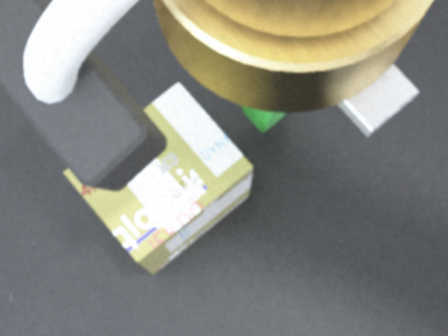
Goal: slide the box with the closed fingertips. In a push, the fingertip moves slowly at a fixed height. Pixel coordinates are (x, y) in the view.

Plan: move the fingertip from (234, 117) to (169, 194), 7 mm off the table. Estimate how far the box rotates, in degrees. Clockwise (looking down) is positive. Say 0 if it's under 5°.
0
